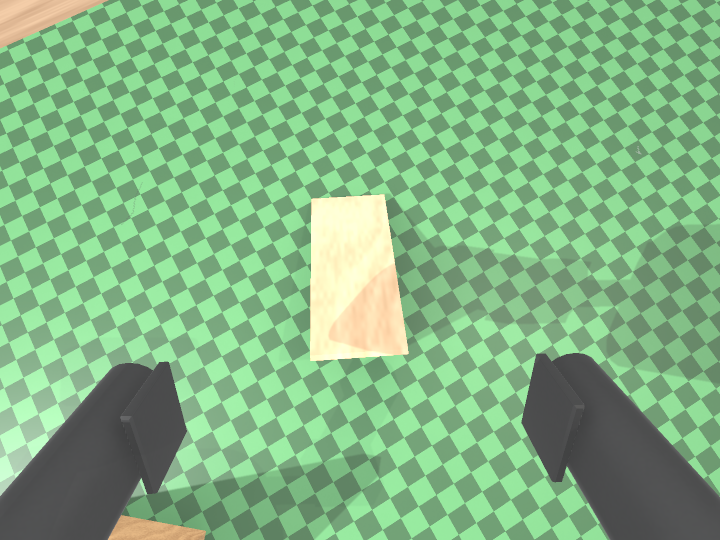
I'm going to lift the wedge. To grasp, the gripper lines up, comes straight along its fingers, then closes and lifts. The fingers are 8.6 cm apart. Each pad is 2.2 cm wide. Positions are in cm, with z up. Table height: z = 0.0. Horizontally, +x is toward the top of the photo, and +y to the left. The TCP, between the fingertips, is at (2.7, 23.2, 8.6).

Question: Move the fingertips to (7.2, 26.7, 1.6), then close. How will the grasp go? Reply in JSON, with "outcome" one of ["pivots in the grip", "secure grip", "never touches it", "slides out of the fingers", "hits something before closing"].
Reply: {"outcome": "hits something before closing"}

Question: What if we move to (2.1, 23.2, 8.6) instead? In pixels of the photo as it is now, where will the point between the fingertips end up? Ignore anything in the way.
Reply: (354, 416)

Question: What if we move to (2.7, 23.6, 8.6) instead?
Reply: (335, 393)

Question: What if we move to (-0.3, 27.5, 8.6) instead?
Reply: (166, 530)
